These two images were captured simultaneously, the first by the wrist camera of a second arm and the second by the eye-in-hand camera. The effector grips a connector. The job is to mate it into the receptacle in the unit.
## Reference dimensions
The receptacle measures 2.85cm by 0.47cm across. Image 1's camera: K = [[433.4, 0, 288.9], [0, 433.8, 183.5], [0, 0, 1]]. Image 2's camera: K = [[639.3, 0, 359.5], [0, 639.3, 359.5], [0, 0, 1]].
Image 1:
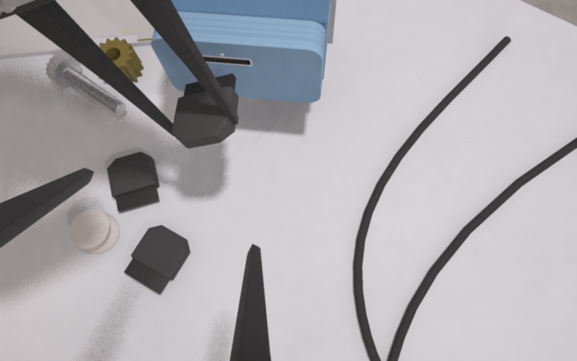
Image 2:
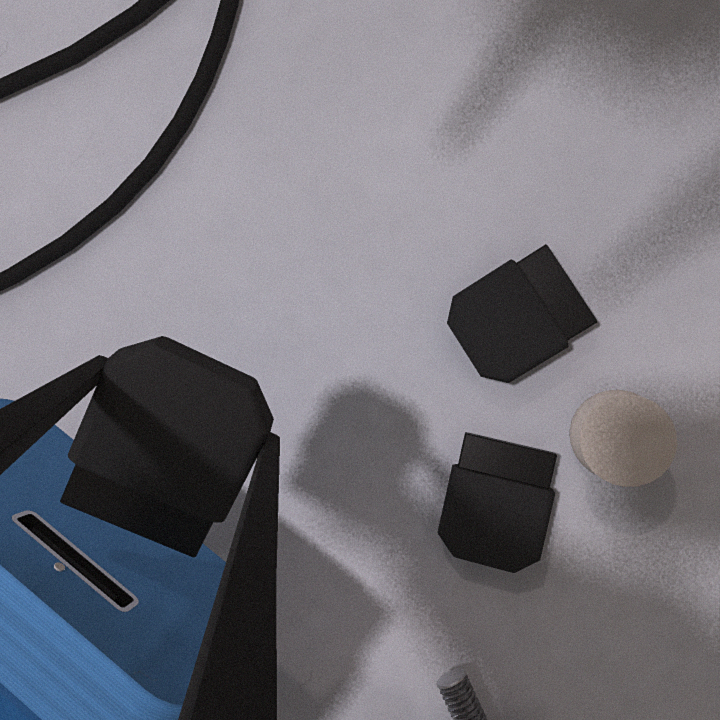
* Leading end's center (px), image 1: (210, 81)
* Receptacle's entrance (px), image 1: (223, 60)
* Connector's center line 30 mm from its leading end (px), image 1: (203, 128)
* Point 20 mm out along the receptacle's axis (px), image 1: (217, 93)
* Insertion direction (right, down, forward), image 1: [0.11, -0.95, 0.30]
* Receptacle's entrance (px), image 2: (75, 559)
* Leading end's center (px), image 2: (131, 525)
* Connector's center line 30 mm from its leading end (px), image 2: (190, 399)
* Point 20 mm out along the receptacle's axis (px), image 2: (128, 479)
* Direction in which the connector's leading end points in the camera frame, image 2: [-0.46, 0.85, 0.26]
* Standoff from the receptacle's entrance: 12 mm
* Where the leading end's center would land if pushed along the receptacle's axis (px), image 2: (98, 574)
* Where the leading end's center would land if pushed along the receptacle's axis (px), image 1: (214, 61)
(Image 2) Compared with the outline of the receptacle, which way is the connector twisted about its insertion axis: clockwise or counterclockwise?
It's twisted counterclockwise.
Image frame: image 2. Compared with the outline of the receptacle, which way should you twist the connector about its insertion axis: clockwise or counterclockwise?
Twist it clockwise.
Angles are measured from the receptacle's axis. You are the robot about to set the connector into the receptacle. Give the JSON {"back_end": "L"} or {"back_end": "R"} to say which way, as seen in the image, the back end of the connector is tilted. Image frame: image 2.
{"back_end": "L"}
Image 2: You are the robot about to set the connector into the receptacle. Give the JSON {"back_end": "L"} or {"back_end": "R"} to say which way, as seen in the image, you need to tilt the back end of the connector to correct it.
{"back_end": "R"}
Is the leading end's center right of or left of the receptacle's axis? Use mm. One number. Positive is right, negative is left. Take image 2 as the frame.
5
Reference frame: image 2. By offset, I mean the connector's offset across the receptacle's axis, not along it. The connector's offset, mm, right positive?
5 mm
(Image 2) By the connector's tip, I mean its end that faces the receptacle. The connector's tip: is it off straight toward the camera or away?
Away, by 7.9°.
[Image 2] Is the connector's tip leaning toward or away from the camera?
It's leaning away from the camera.
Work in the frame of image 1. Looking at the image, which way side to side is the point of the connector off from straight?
Left
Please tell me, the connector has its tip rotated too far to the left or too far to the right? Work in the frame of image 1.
Too far to the left.
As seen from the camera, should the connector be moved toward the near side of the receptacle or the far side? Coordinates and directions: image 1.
near
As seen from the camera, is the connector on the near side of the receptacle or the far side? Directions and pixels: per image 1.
far
